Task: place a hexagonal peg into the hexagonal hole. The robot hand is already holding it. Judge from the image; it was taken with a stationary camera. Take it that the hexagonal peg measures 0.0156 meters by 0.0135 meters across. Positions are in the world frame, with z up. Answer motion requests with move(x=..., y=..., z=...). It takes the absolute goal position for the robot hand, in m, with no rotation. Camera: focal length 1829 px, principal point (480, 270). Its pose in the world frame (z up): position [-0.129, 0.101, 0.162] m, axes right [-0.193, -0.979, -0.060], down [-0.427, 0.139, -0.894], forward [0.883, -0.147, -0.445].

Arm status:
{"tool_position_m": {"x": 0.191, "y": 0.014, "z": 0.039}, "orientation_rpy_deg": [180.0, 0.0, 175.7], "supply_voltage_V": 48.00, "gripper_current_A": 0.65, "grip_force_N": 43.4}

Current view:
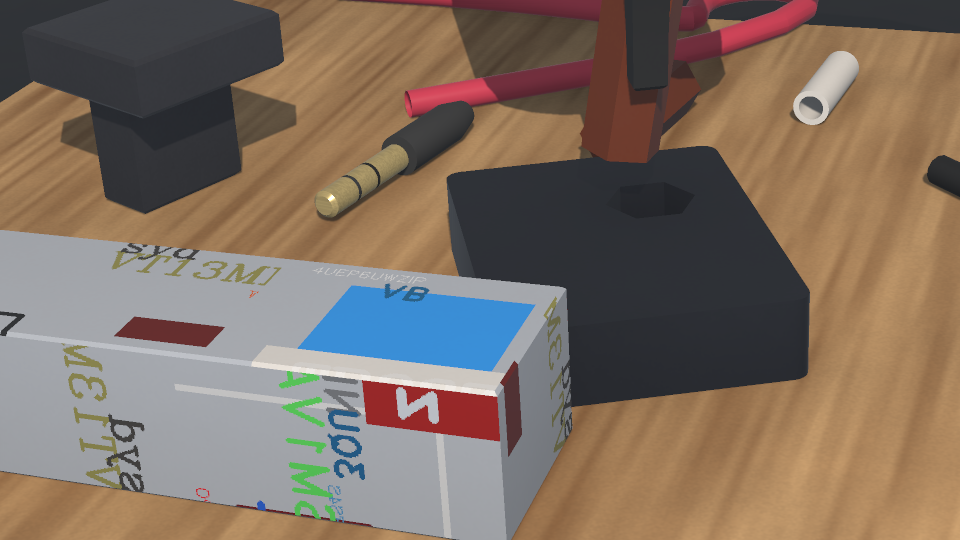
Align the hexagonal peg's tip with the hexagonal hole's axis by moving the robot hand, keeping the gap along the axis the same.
move(x=0.190, y=0.008, z=0.039)
